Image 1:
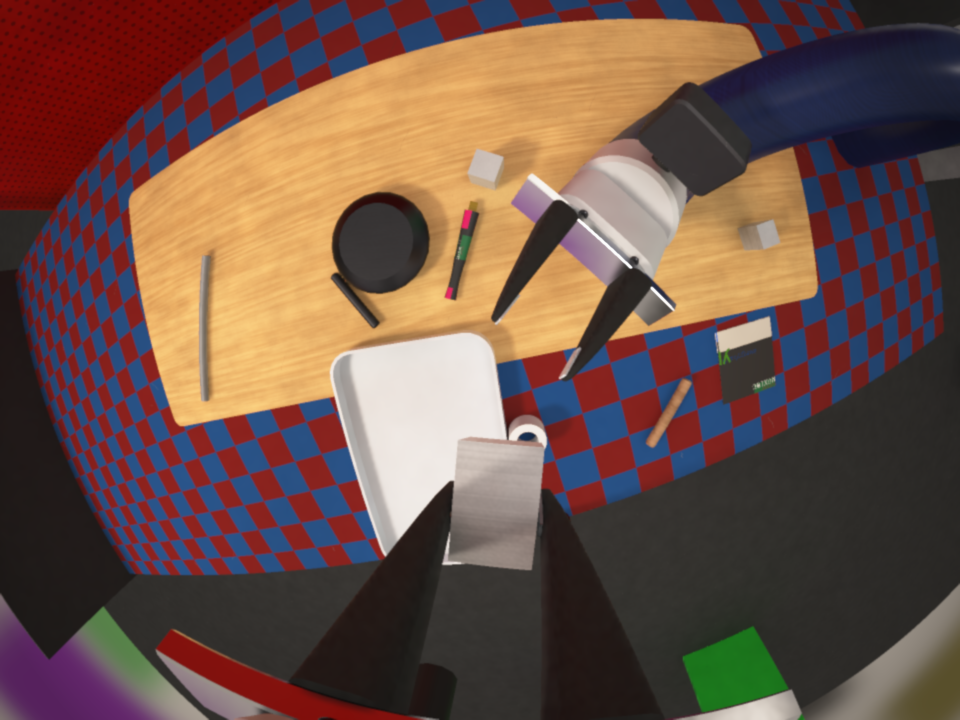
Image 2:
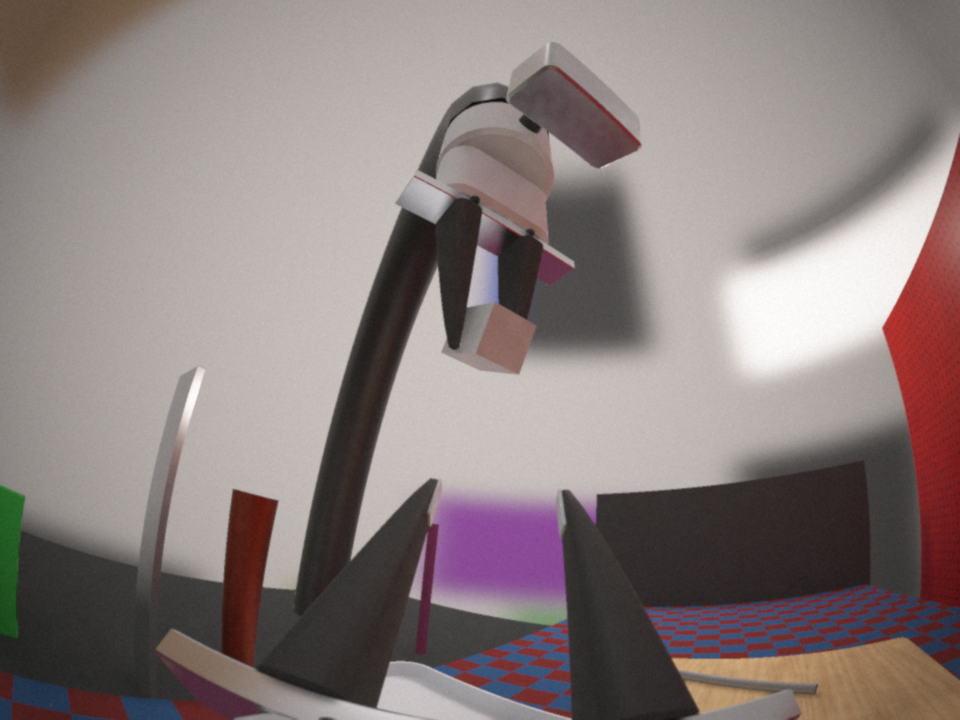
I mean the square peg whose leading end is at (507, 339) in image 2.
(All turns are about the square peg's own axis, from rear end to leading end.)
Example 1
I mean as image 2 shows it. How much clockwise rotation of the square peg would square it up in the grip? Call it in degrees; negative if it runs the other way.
-3
